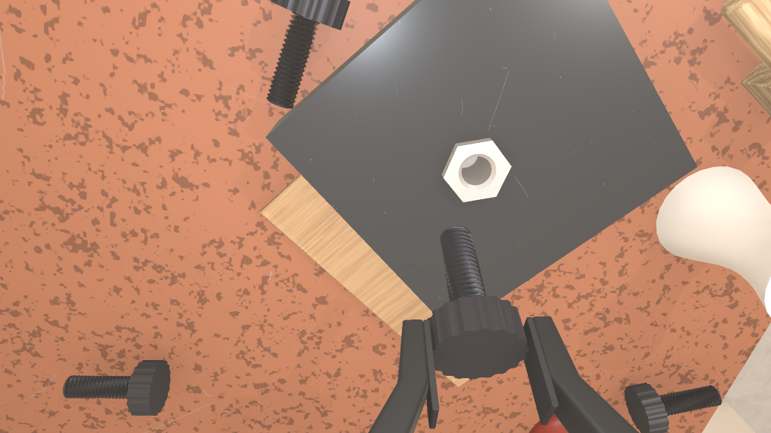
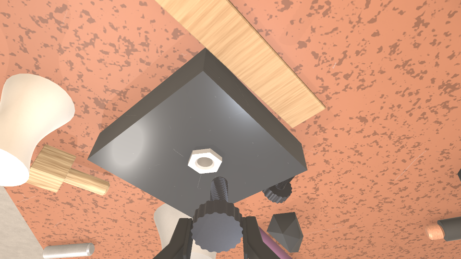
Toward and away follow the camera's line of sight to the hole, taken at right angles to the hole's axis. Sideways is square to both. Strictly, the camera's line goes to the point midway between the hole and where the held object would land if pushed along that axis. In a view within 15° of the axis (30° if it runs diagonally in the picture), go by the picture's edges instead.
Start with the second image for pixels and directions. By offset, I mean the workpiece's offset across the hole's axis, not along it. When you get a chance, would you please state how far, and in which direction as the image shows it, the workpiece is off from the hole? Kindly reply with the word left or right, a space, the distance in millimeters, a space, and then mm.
right 10.2 mm
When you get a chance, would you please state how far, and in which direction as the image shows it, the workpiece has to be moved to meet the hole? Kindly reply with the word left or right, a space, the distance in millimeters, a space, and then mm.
left 10.2 mm
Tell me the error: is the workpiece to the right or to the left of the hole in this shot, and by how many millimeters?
To the right, 10.2 millimeters
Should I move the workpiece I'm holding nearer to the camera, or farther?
I should move it farther.
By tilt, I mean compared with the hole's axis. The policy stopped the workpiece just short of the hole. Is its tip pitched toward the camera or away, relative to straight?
Its tip is pitched away from the camera.
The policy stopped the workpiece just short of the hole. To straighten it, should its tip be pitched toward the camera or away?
Its tip should be pitched toward the camera.
